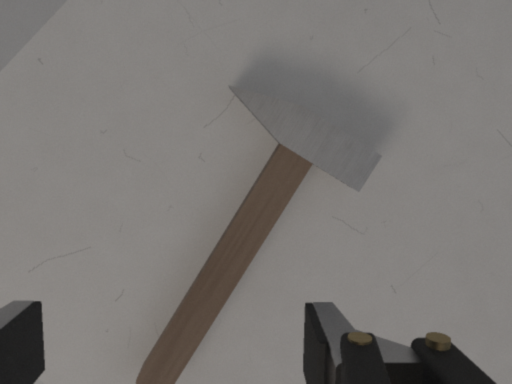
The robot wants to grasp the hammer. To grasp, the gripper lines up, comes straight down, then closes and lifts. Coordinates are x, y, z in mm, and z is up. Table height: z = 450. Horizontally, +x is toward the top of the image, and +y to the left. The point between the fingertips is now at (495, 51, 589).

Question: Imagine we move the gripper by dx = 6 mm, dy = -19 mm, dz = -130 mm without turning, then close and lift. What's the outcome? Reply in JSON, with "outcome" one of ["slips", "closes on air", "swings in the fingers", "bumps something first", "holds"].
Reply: {"outcome": "holds"}
